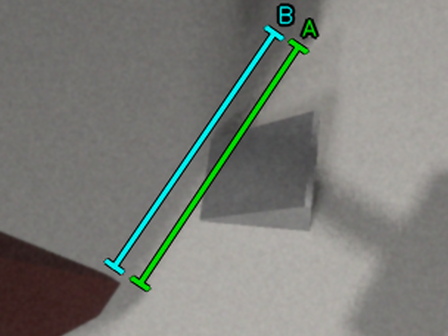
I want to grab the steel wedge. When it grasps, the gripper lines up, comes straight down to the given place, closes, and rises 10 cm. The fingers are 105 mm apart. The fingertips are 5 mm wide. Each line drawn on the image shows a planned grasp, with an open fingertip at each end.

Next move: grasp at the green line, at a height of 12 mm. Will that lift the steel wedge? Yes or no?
No
